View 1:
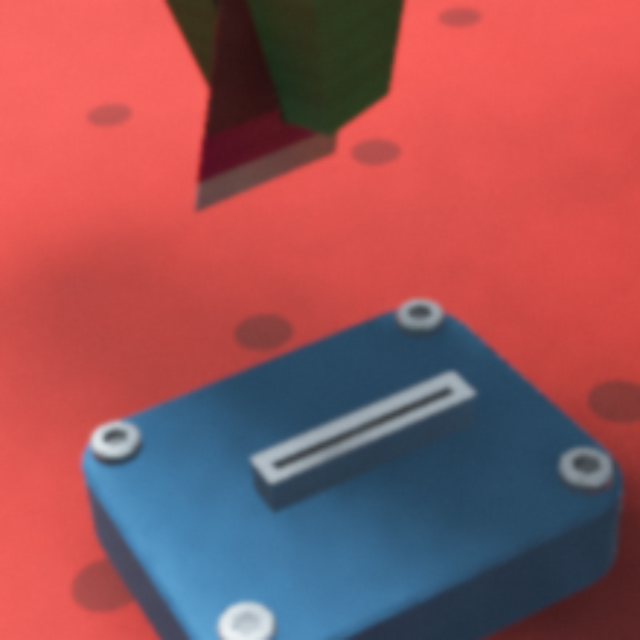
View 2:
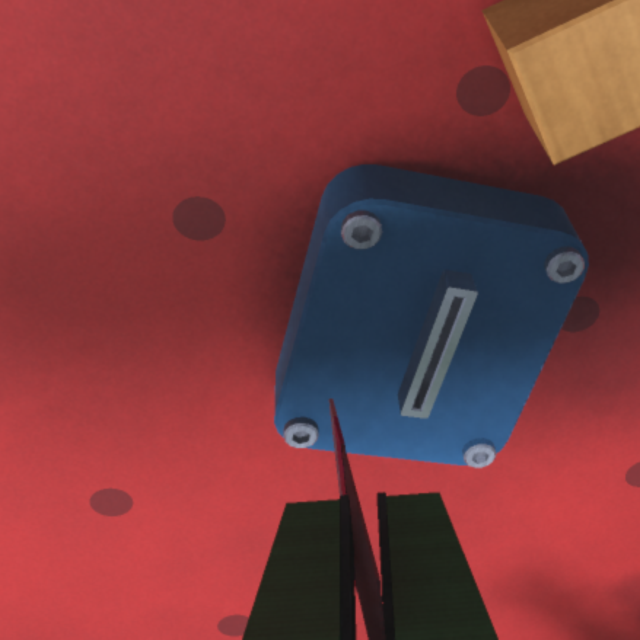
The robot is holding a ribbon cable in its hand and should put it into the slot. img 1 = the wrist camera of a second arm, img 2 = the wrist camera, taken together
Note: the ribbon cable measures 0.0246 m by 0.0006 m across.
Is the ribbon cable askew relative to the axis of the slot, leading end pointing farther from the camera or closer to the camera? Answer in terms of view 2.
Farther

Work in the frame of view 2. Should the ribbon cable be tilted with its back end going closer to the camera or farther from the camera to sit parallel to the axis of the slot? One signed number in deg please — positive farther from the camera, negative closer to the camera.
+9

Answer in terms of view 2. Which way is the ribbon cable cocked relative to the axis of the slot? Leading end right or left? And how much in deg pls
Left, 8°

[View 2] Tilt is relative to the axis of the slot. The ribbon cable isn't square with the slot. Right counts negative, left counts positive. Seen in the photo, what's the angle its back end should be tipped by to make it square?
8°

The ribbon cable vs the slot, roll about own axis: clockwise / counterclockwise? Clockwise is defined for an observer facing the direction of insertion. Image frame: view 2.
Counterclockwise

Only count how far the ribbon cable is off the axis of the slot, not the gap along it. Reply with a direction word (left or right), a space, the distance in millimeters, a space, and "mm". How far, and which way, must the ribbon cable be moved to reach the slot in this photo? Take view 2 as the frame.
right 17.7 mm

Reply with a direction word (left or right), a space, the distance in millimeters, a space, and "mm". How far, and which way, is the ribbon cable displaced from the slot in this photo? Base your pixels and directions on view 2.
left 17.7 mm

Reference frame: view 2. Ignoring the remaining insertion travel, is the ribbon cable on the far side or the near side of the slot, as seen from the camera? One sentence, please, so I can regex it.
It is on the near side.

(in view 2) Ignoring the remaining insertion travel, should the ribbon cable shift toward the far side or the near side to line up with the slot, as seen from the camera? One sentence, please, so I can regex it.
It should shift toward the far side.

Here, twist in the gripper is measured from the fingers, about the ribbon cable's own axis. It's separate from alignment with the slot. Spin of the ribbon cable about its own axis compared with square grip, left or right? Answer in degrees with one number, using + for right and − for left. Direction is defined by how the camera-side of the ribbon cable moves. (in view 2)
-1
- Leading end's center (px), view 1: [267, 180]
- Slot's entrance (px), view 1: [364, 425]
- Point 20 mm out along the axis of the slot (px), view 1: [358, 295]
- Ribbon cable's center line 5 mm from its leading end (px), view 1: [272, 144]
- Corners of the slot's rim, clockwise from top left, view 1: [270, 461], [448, 384], [455, 391], [276, 468]
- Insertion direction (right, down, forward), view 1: [0.10, 0.80, 0.60]
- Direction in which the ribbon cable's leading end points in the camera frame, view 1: [-0.11, 0.81, 0.57]
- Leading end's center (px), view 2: [338, 471]
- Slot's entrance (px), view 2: [437, 356]
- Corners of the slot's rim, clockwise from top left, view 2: [455, 297], [464, 299], [420, 410], [412, 409]
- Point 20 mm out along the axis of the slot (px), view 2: [457, 445]
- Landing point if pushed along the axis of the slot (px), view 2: [331, 347]
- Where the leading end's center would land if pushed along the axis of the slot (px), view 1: [281, 349]
